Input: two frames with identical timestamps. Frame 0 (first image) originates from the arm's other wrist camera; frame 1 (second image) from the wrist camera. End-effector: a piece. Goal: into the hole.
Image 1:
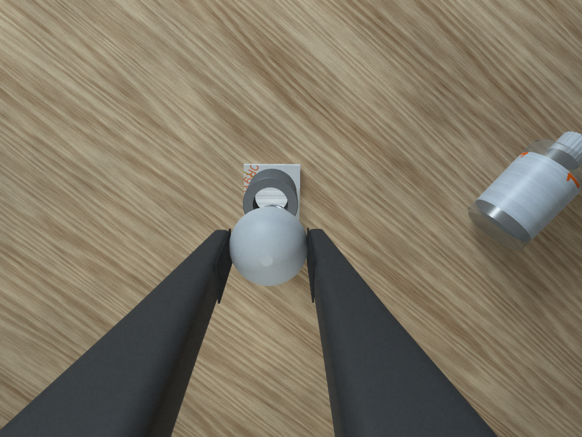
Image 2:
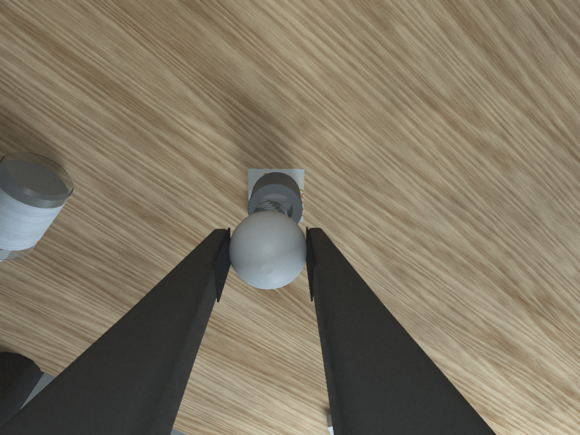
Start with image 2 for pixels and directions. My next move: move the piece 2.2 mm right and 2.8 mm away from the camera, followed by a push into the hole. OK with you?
Yes. It's already straight, so go ahead.
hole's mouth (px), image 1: [270, 204]
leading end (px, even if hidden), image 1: [273, 220]
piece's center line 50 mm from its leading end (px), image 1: [266, 259]
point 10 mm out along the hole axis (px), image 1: [269, 210]
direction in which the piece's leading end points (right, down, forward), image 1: [0.00, -0.26, 0.96]
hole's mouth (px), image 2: [275, 210]
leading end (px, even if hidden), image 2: [270, 216]
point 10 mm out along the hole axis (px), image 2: [274, 216]
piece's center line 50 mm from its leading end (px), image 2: [267, 267]
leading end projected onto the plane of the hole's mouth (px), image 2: [271, 204]
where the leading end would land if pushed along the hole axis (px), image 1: [274, 210]
